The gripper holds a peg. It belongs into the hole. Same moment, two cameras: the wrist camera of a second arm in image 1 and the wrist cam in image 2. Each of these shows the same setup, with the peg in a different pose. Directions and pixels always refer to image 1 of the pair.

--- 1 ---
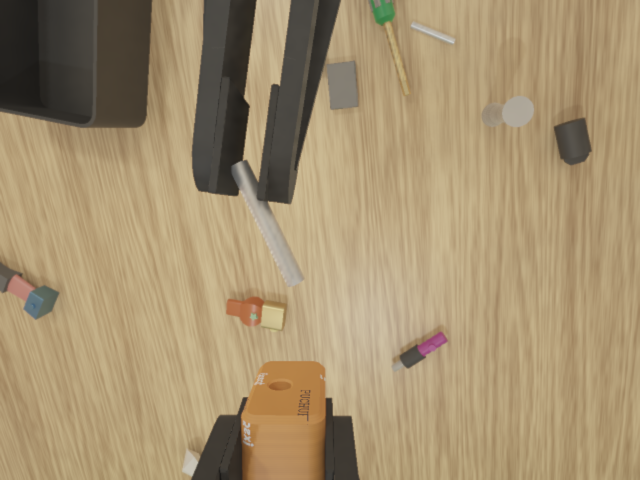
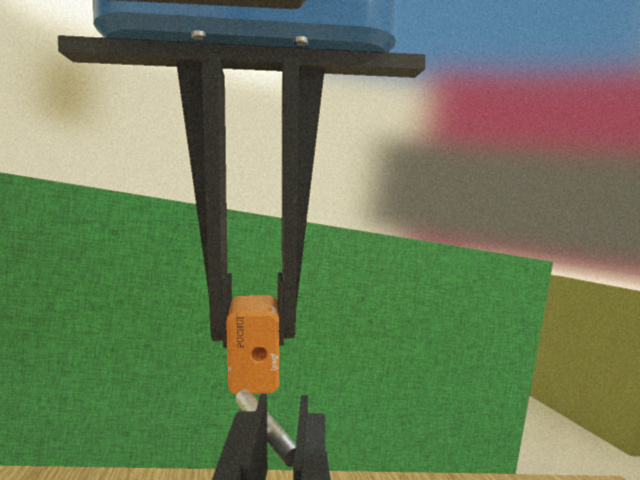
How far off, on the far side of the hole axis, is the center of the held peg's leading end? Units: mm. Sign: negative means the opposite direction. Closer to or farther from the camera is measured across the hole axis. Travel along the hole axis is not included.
-0.5

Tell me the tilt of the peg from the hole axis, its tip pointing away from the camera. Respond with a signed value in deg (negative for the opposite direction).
1.4

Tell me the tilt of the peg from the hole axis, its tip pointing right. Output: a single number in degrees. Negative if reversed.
25.3
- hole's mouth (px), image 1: (280, 384)
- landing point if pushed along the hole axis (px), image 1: (296, 384)
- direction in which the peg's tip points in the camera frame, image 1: [0.42, 0.89, 0.15]

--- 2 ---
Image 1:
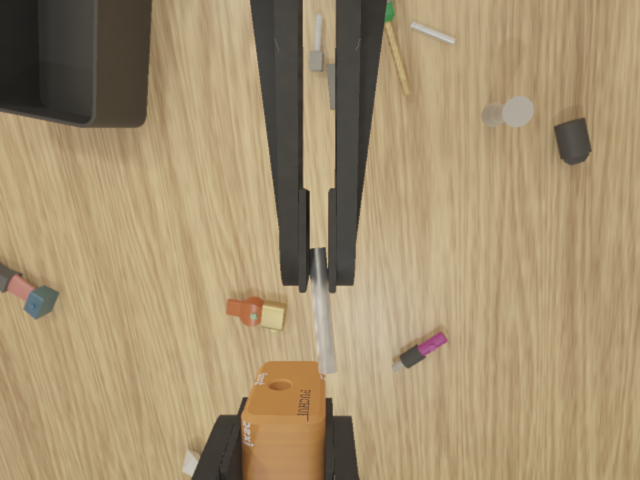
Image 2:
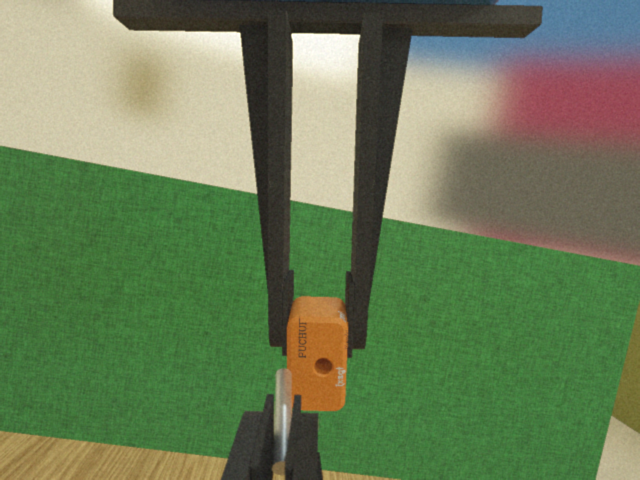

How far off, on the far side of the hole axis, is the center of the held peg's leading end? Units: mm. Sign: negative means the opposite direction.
0.5

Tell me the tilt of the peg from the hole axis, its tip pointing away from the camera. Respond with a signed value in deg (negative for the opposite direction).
-10.7

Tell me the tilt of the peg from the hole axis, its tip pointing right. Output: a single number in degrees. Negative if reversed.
4.9
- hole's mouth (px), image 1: (280, 384)
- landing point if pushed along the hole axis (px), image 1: (327, 382)
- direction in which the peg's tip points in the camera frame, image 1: [0.09, 0.99, -0.08]
